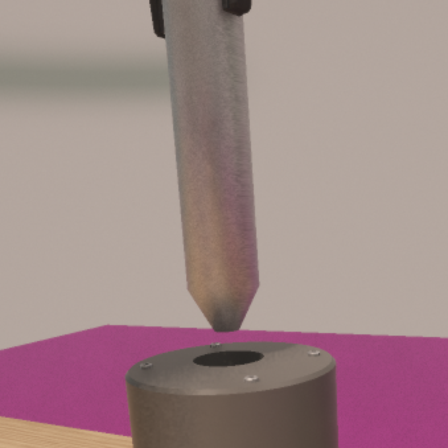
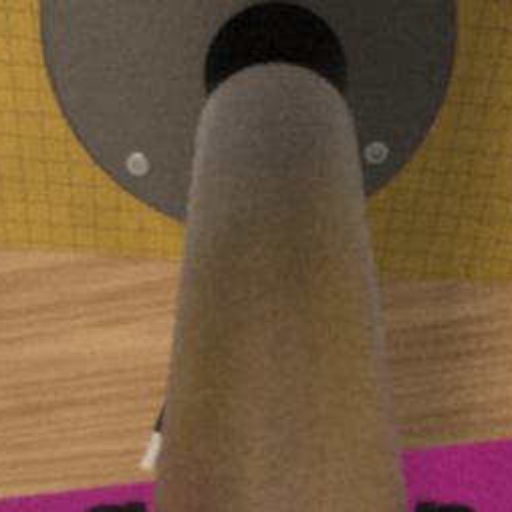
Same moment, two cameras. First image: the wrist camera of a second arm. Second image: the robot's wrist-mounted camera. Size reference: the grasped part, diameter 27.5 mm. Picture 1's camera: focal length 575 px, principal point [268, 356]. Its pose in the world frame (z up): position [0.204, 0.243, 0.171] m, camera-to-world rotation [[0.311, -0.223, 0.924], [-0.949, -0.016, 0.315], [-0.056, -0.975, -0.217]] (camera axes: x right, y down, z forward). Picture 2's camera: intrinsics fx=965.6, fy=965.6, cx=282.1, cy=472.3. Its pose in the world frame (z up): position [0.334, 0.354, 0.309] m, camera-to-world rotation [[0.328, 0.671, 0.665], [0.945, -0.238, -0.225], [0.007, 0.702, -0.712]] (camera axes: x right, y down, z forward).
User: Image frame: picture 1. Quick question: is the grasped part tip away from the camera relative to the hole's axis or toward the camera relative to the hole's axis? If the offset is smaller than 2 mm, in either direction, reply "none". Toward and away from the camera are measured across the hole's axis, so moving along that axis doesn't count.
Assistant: none
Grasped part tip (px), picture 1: [226, 330]
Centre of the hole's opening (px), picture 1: [228, 358]
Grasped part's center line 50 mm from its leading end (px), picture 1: [216, 196]
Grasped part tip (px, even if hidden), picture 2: [275, 102]
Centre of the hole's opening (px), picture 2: [275, 77]
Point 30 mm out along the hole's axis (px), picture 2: [276, 149]
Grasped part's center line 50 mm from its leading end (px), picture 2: [277, 247]
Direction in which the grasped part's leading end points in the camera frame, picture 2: [-0.01, -0.70, 0.71]
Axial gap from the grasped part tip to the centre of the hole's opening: 11.1 mm
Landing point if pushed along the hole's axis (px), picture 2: [275, 78]
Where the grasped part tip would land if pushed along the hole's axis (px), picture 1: [228, 358]
